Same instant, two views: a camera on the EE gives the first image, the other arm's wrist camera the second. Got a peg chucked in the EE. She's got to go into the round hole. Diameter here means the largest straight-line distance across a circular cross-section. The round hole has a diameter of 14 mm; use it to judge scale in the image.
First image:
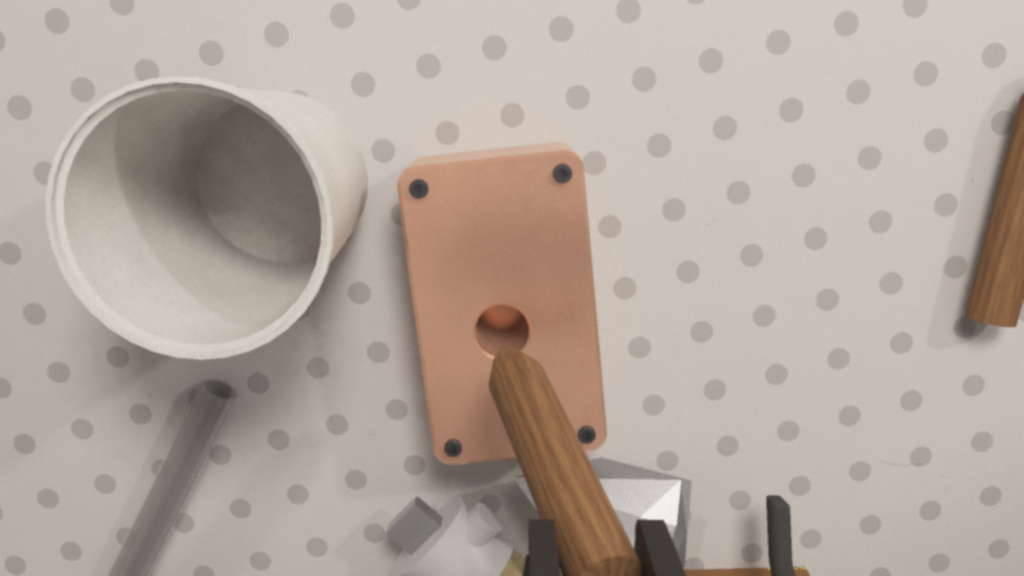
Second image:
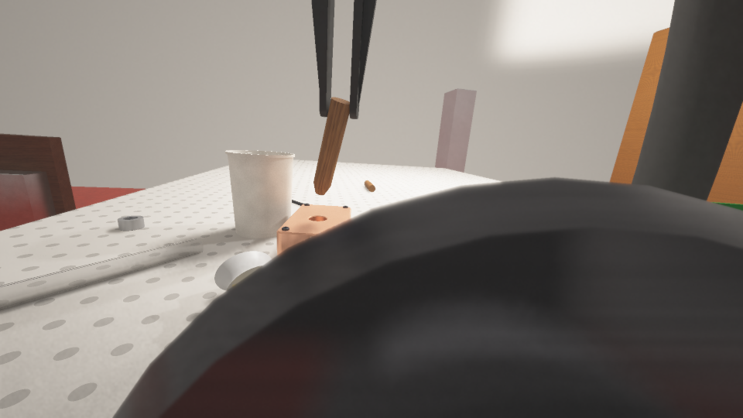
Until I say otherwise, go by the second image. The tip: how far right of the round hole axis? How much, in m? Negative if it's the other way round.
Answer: 0.001

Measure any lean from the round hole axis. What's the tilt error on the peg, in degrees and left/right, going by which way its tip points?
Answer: 10.0° left

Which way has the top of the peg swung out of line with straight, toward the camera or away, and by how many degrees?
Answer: Toward the camera, 19.4°

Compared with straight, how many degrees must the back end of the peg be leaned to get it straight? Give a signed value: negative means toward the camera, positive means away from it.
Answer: +19.4°

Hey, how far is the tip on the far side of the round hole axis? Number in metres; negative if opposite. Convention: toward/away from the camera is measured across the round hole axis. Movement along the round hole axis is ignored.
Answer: -0.001

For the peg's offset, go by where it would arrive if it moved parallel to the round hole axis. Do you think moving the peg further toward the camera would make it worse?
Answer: Yes
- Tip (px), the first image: (508, 360)
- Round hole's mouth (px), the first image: (502, 332)
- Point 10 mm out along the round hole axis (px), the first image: (501, 343)
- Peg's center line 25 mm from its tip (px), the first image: (537, 427)
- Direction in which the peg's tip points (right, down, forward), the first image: [-0.25, -0.49, 0.84]
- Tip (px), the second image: (320, 192)
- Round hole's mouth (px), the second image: (317, 218)
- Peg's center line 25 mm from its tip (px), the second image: (327, 162)
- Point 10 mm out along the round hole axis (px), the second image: (318, 205)
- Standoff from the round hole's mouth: 0.021 m
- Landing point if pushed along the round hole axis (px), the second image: (319, 218)
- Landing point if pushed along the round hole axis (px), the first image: (508, 335)

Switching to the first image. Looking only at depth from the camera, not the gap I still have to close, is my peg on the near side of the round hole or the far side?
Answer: It's on the far side.
